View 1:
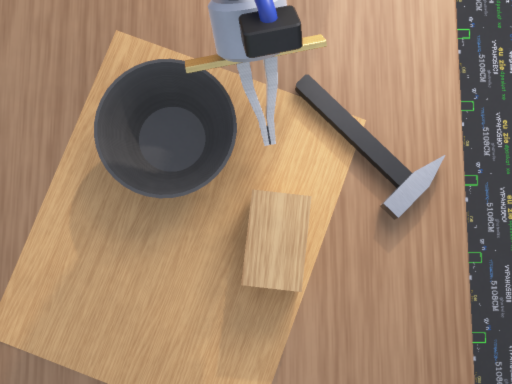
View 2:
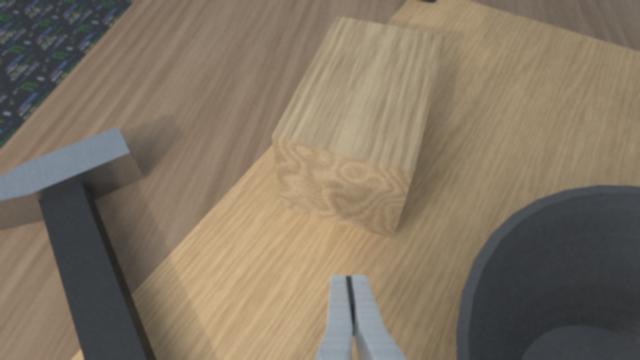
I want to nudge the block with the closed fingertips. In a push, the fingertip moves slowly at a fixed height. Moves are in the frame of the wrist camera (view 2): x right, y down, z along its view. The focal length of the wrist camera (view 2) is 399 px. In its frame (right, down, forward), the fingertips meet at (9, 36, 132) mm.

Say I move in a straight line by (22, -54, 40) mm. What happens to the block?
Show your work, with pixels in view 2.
The push goes from (347, 289) to (392, 139).
In view 2, it goes mostly up.
The center of mass is at (363, 121). Projected to the push's height, it's at (367, 92).
The push's line passes right of the center of mass.
Pushing up, right of the center of mass, turns it counterclockwise.
Answer: It slides, and turns counterclockwise by about 10° (seen from above).

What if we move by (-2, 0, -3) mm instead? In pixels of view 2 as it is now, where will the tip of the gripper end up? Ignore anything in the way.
(341, 291)

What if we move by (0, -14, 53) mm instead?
(339, 227)

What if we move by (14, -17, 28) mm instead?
(377, 229)

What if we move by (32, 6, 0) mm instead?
(446, 308)

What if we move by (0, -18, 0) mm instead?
(347, 236)
